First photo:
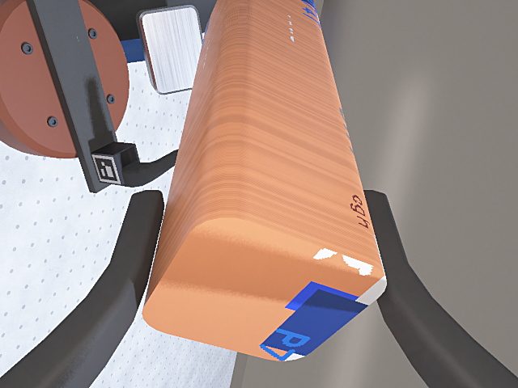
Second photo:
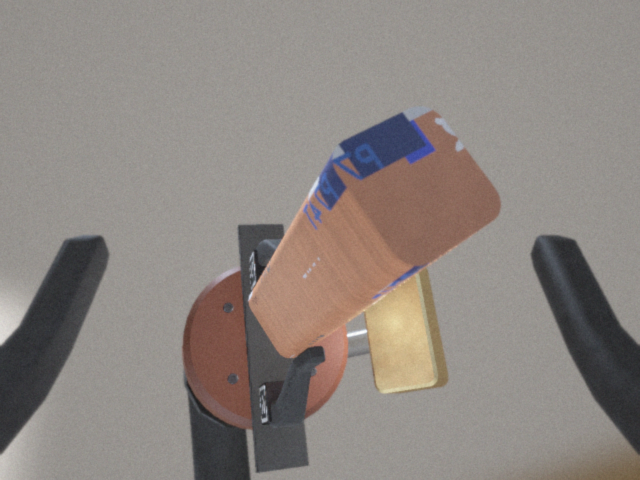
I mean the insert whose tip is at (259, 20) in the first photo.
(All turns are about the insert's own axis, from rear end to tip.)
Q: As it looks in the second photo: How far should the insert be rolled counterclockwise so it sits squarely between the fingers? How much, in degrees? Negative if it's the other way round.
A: -27.7

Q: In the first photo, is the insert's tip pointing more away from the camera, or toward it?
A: Away

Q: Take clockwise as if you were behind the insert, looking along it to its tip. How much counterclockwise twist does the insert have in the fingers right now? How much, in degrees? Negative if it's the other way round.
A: -27.7

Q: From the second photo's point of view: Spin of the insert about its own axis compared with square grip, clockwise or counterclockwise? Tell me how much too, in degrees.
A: 27.7 degrees counterclockwise

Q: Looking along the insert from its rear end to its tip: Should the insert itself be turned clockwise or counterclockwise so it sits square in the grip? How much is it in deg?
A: 27.7 degrees counterclockwise
